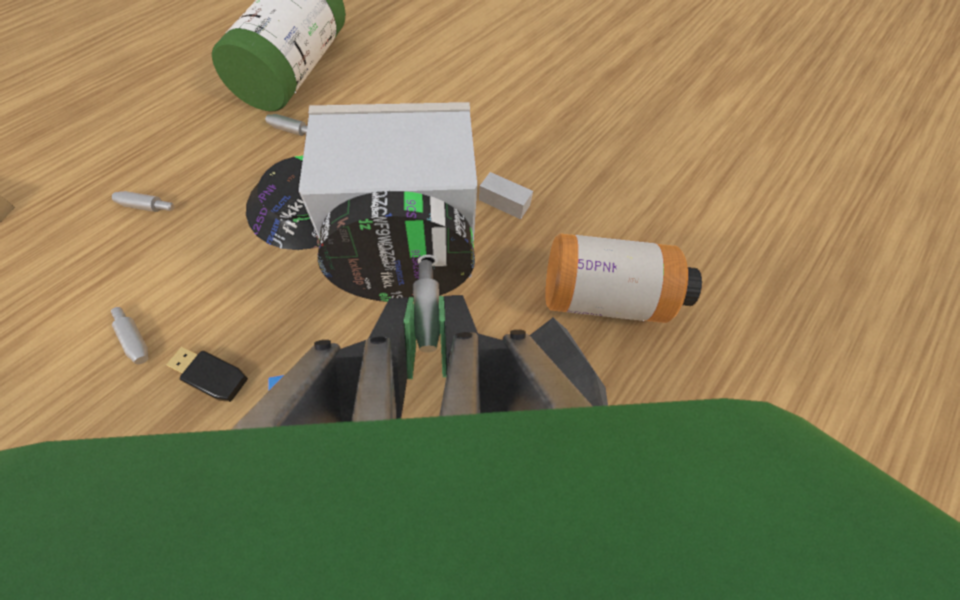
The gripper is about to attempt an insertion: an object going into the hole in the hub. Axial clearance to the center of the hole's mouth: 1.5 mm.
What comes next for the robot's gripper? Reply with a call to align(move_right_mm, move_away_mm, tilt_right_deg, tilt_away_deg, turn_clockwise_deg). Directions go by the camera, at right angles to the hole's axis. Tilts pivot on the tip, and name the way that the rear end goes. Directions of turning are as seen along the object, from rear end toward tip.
align(1.1, 0.9, 0, 0, 0)
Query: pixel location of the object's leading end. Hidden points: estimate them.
(425, 262)
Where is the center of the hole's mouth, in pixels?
(427, 260)
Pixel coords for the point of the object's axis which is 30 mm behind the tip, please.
(427, 327)
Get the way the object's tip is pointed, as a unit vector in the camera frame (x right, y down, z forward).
[-0.07, -0.87, 0.48]
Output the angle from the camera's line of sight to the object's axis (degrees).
56 degrees
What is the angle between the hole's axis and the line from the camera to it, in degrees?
56 degrees
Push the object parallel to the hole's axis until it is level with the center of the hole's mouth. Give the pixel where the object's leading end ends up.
(425, 259)
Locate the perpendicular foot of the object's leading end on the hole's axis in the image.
(428, 263)
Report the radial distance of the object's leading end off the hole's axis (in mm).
1.4 mm
